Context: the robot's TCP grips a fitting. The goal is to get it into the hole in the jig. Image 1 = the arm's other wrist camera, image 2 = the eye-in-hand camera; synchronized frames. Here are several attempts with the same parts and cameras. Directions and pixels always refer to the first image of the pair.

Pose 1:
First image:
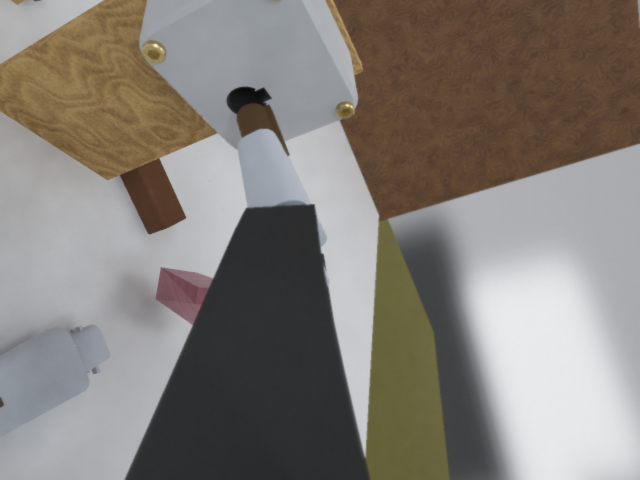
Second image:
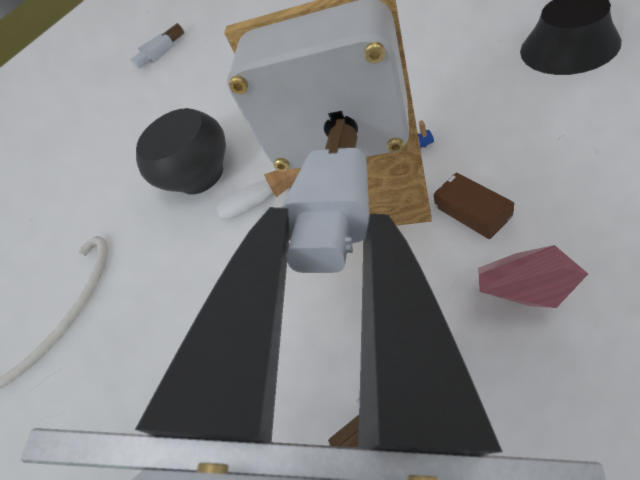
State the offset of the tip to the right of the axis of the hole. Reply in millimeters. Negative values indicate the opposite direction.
1.7
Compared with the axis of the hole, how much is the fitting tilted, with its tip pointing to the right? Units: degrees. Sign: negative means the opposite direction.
-12
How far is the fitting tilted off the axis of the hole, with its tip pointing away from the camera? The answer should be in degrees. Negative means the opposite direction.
8
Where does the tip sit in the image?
[252, 116]
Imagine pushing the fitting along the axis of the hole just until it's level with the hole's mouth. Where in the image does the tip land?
[252, 104]

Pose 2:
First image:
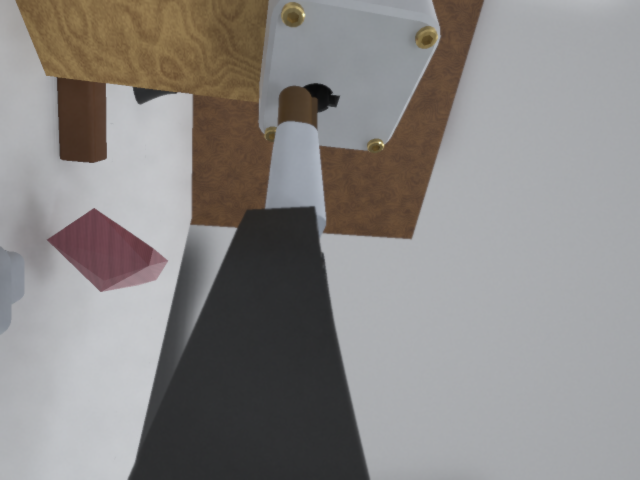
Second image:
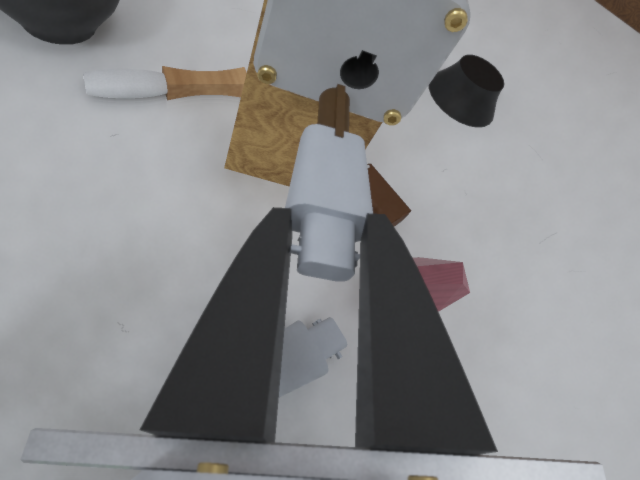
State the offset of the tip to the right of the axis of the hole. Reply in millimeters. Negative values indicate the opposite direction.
-6.3
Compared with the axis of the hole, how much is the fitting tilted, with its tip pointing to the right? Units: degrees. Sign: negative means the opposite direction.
2
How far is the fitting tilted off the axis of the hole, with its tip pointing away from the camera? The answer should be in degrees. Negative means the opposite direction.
-2
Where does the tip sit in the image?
[295, 97]
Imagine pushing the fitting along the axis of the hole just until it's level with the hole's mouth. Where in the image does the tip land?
[294, 82]
